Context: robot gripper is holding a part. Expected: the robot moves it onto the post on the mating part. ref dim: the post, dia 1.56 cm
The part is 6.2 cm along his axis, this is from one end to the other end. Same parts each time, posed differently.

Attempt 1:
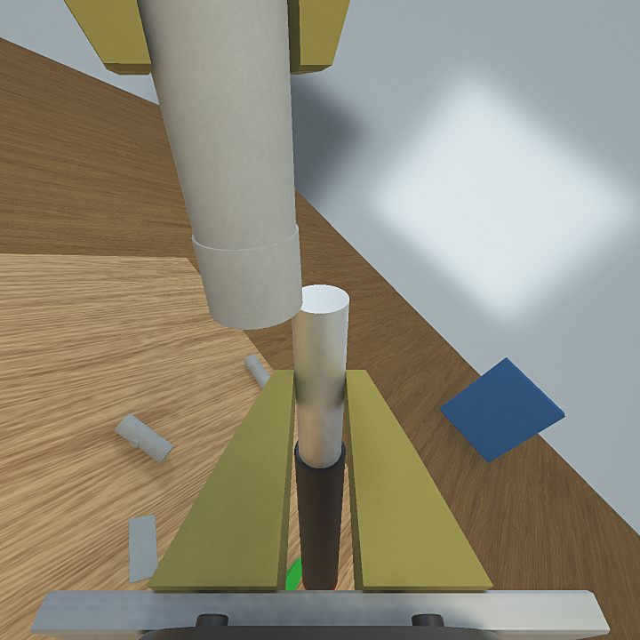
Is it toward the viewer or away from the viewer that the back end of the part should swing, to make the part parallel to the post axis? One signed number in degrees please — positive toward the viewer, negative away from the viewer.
-1
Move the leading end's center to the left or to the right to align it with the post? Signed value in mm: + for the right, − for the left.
16.0
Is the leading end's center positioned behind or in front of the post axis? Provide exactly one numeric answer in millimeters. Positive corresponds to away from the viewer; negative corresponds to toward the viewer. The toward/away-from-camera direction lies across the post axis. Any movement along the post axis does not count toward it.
-5.6
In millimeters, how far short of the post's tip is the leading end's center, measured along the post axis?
2.3 mm

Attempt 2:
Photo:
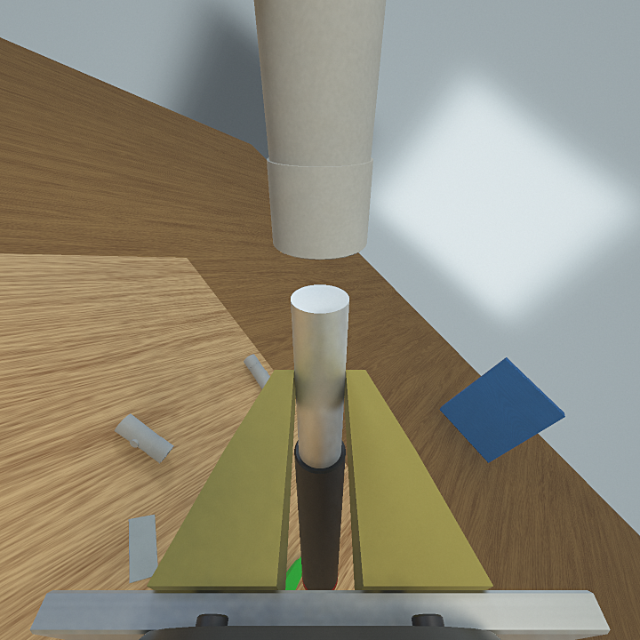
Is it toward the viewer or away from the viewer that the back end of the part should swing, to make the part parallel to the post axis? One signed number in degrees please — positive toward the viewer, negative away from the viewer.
0
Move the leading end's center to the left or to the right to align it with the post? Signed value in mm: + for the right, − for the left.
0.0
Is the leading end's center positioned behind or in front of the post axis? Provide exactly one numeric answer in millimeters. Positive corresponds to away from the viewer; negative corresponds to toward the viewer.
0.0
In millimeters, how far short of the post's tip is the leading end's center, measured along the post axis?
15.4 mm

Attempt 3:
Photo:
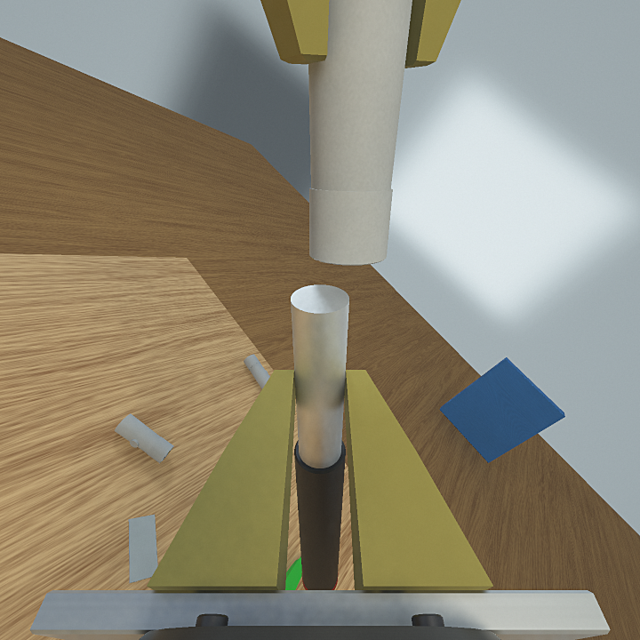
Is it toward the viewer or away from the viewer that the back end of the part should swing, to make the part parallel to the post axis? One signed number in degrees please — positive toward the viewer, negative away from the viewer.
8
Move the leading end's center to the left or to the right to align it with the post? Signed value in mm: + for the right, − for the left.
-7.4
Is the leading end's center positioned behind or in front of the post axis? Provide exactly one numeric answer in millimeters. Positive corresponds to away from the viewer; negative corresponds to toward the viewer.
15.3
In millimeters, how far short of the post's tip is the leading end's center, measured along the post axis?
5.9 mm

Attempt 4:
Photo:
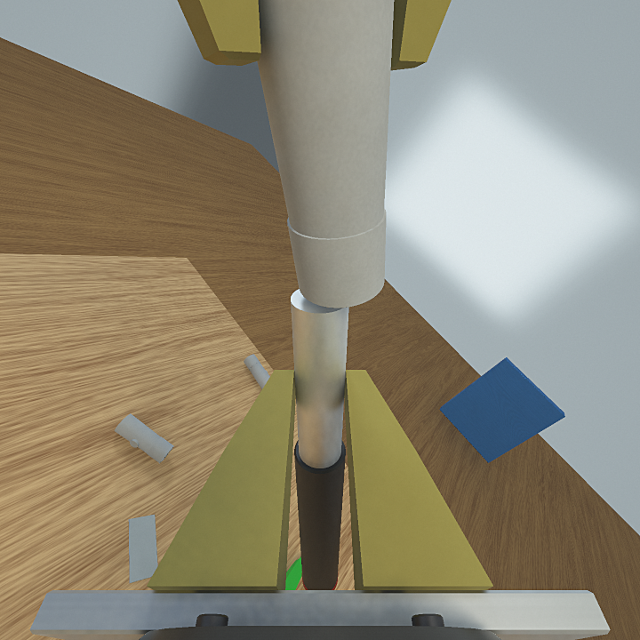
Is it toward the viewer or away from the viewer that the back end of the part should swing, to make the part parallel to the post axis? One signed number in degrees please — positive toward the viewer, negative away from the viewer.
-9
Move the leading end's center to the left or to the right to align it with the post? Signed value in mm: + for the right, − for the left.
-5.5
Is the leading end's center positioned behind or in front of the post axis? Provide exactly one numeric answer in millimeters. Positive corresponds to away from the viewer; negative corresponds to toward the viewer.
1.8
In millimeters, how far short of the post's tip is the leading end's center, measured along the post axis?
4.1 mm
